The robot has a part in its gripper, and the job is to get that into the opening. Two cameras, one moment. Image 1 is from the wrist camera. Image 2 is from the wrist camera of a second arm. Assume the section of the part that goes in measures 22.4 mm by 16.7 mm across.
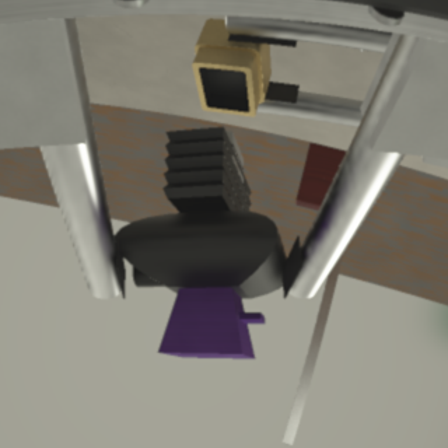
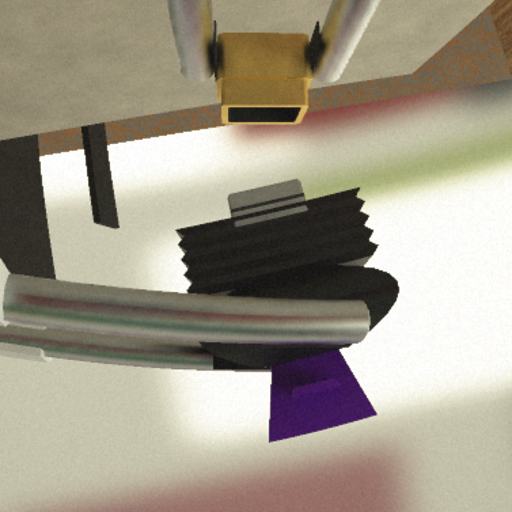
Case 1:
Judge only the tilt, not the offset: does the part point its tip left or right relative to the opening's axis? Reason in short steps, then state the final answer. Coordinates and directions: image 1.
Tip at (214,146)
50 mm back along its center line: (211,288)
If it were straight, that would be at (173,275)
The difference has a component of 41.8 px right
At about 3.19 px/mm, that's 41.8 / 3.19 = 13.1 mm
Its tail end leans asin(13.1 / 50) = 15° that way, so its tip points left
=> Left
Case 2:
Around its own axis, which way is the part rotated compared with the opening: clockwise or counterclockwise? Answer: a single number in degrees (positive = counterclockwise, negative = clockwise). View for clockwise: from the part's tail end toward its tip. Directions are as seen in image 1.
3
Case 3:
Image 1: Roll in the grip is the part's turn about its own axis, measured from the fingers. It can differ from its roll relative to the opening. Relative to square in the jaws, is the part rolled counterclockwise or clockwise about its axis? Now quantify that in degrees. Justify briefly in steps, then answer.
Across its tip, its midline runs from (192,147) to (237,144)
Square in the fingers, that would run from (191,145) to (237,147)
So it's rolled about 17° counterclockwise
=> Counterclockwise, 17°
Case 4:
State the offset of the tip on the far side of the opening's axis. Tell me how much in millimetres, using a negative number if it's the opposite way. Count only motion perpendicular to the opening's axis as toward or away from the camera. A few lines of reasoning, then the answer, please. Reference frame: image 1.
Image 1: tip at (214,146), opening at (225,90)
Image 2: tip at (263,195), opening at (263,115)
Let g be the gap along the axis, d the offset away from image 1's camera, and s the offset to the right in image 1
s ≈ 2.8 mm
In image 1 it looks 19.6 mm out along the axis: 0.76 g + 0.65 d - 0.01 s = 19.6
In image 2 it looks -0.3 mm across the axis (right is positive): 0.93 d + 0.38 s = -0.3
Solving: g = 27.1 mm, d = -1.5 mm
=> -1.5
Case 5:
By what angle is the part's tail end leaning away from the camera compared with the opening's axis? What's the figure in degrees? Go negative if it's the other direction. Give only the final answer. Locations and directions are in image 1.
8
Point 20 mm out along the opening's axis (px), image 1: (211,130)
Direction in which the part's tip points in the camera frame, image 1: [0.03, -1.00, 0.08]
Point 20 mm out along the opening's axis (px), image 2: (264,175)
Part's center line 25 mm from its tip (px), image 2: (282,272)
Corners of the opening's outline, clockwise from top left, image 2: (228,106), (301,107), (294,122), (227,122)
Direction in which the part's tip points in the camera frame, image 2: [-0.20, -0.87, 0.45]
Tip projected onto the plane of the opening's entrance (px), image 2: (262,112)
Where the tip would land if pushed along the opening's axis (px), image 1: (233,90)
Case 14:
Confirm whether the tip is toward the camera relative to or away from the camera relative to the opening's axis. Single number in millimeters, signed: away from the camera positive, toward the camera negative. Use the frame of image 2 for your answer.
-3.1
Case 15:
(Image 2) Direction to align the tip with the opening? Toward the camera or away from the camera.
Away
